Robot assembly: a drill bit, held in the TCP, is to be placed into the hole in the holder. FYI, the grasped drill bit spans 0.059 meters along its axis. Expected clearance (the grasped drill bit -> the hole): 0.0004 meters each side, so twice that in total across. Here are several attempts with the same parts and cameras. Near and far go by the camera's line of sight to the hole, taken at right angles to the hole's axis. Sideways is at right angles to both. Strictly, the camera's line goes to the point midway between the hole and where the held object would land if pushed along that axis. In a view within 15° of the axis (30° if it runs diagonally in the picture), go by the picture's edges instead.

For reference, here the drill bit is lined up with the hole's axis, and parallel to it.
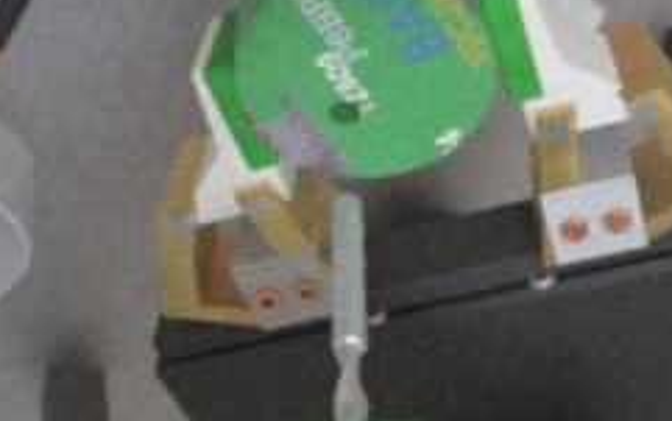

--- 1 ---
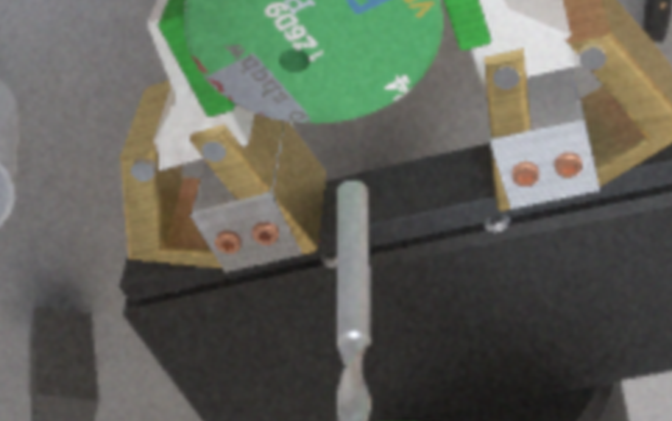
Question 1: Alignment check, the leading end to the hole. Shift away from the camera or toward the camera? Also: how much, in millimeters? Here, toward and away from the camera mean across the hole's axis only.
1 mm away
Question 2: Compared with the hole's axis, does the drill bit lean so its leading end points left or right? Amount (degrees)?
1 degree right
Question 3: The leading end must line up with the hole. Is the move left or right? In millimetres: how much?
9 mm left
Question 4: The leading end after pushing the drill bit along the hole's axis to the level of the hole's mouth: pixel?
[349, 58]

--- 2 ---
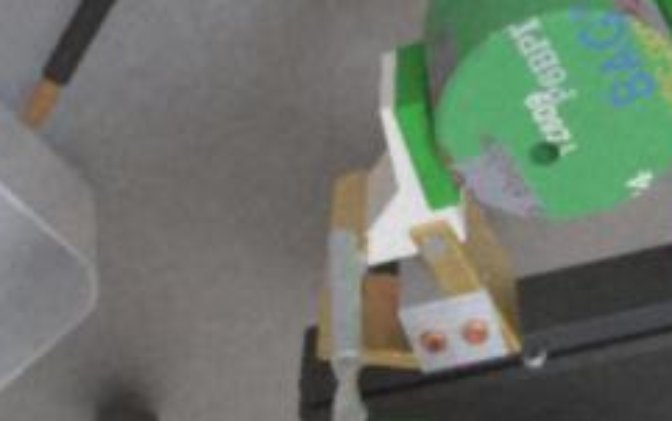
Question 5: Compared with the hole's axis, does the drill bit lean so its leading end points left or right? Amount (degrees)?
2 degrees left
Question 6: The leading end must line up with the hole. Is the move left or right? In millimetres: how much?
32 mm right
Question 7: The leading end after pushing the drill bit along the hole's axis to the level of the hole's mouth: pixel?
[341, 180]

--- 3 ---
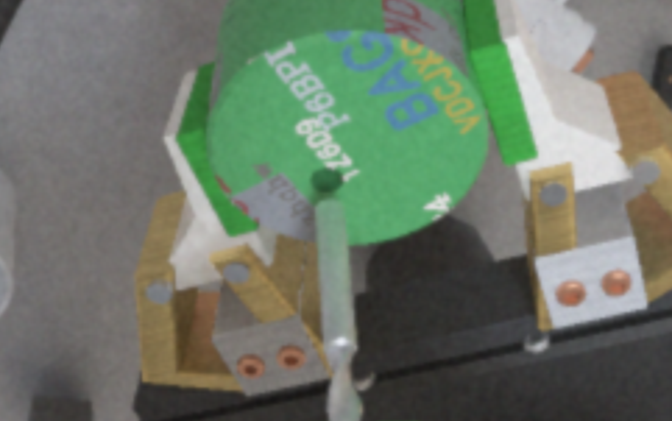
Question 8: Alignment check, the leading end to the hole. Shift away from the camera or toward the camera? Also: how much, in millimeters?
0 mm
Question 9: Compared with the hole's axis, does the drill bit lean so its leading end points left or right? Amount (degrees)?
2 degrees left
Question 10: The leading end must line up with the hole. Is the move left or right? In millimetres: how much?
0 mm
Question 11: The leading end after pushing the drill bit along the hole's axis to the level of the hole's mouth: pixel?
[328, 180]

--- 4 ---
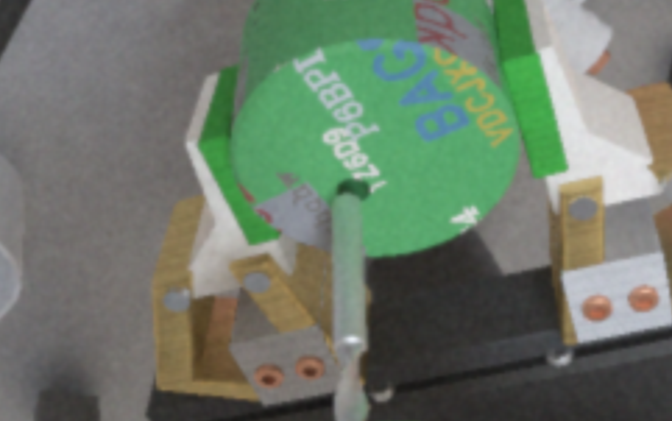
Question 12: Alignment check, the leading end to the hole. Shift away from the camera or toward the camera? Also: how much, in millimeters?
0 mm
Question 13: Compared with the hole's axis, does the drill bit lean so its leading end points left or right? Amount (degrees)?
0 degrees
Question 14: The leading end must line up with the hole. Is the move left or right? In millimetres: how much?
1 mm right
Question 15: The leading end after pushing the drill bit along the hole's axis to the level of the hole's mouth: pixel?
[346, 193]

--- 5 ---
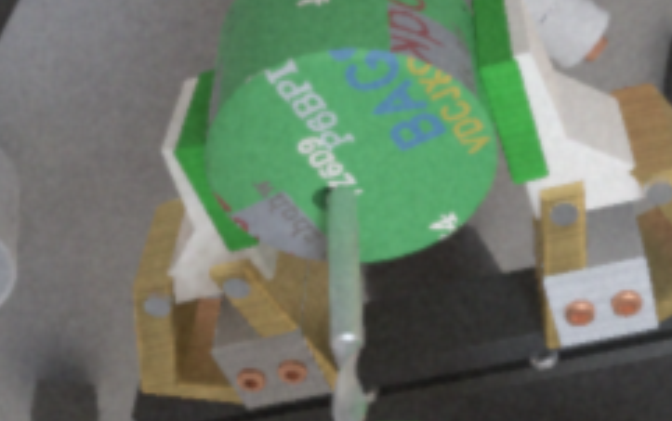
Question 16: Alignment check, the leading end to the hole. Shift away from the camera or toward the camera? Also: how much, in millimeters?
1 mm away
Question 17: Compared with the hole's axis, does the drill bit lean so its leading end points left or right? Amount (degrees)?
1 degree left
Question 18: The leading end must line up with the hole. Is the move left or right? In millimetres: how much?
2 mm left
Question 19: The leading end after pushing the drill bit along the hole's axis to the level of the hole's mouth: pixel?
[341, 194]

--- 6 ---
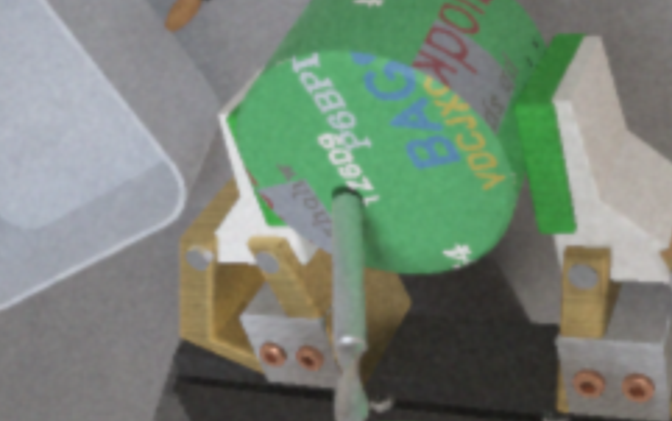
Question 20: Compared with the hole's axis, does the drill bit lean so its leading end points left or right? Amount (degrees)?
19 degrees left
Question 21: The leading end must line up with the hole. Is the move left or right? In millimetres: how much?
0 mm
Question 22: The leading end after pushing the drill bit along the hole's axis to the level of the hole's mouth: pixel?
[348, 198]

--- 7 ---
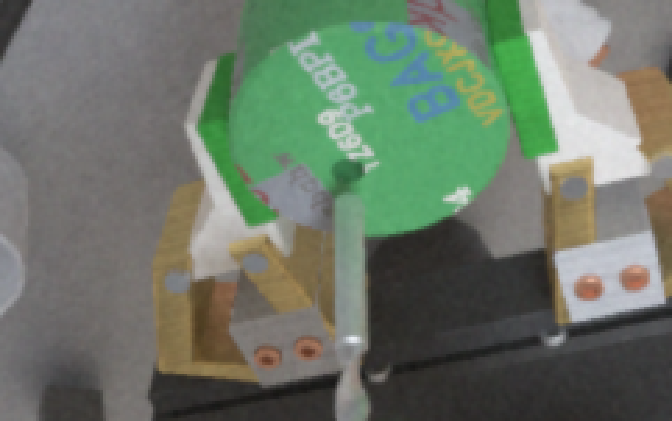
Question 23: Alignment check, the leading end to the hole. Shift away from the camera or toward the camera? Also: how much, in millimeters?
0 mm
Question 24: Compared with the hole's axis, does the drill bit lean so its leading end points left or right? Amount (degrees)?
0 degrees
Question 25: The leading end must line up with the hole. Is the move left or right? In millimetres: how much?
0 mm
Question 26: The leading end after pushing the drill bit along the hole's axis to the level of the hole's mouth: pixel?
[347, 171]
